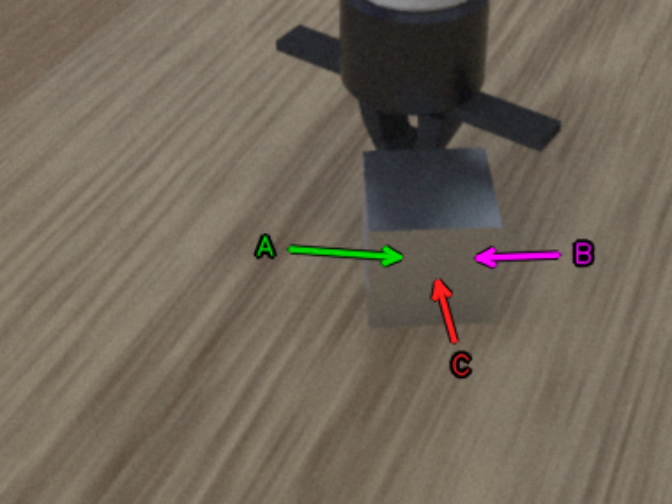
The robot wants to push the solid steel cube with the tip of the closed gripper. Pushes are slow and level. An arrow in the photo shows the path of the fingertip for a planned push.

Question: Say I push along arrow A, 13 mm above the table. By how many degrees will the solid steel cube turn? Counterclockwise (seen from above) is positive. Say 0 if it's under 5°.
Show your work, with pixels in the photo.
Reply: The push goes from [291, 249] to [399, 257].
In the photo, it goes mostly right.
The center of mass is at [427, 236]. Projected to the push's height, it's at [426, 259].
The push's line passes through the center of mass.
Pushing right, through the center of mass, slides it with almost no turn.
Answer: 0
